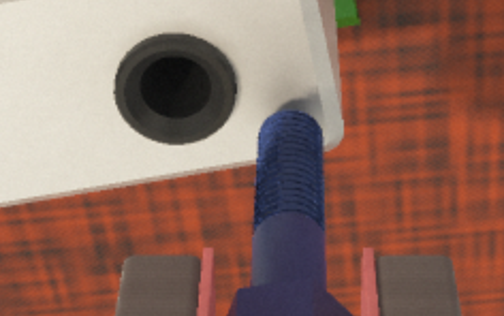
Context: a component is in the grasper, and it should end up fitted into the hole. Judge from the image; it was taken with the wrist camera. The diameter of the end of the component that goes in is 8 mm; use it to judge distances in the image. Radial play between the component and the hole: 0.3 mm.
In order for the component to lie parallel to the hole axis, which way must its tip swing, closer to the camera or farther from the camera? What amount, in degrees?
Farther, 1°
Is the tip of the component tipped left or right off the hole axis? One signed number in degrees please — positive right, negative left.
1
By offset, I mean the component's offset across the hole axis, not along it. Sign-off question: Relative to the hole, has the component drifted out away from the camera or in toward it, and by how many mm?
Out away from the camera, 4 mm
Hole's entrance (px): (174, 94)
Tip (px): (290, 136)
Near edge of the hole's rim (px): (176, 62)
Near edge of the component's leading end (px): (292, 108)
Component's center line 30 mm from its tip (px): (288, 299)
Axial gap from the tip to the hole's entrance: 2 mm
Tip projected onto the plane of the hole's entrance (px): (290, 129)
